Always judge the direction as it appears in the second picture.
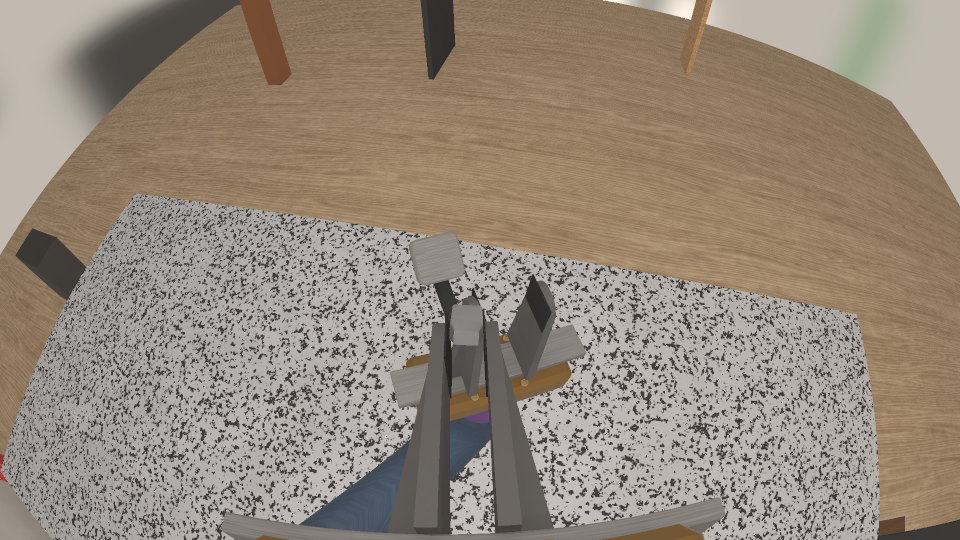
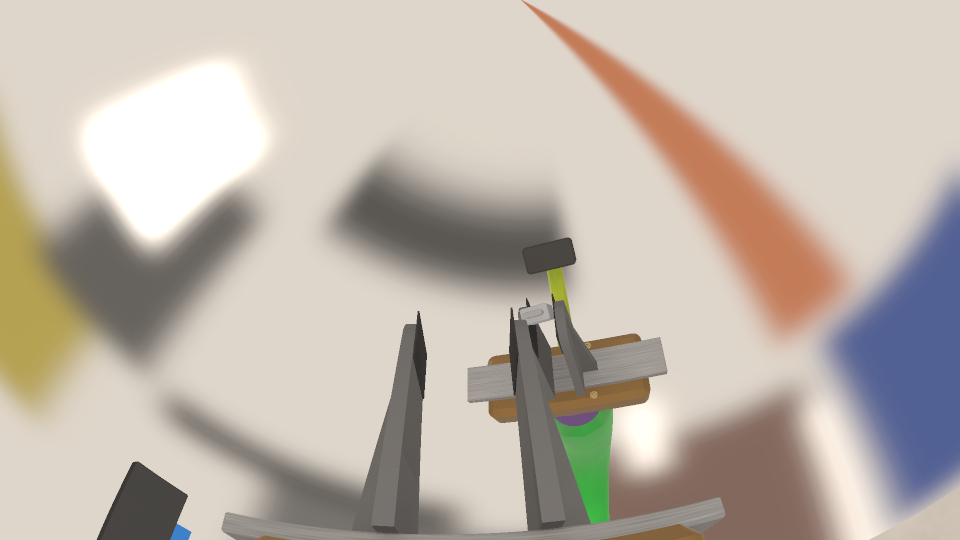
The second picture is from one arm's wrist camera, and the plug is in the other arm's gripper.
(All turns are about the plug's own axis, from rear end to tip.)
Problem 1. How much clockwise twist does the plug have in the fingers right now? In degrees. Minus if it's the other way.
-5.5
